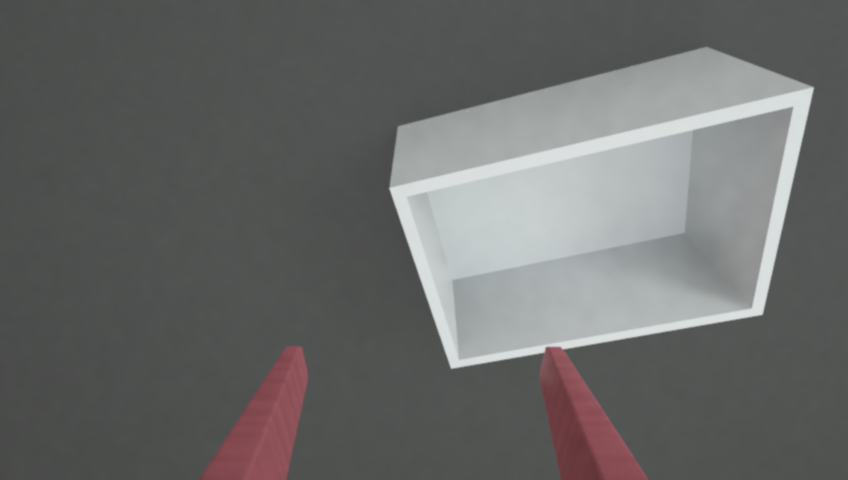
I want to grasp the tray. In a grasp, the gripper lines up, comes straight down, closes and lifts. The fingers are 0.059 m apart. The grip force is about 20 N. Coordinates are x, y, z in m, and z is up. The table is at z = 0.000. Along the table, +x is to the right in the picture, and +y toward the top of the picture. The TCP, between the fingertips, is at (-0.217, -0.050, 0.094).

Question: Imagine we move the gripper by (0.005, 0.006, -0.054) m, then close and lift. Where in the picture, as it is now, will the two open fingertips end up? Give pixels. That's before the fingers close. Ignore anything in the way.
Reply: (351, 224) and (524, 224)

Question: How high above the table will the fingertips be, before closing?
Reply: 0.040 m

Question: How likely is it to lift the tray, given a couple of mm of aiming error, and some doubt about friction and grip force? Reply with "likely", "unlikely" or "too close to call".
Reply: unlikely
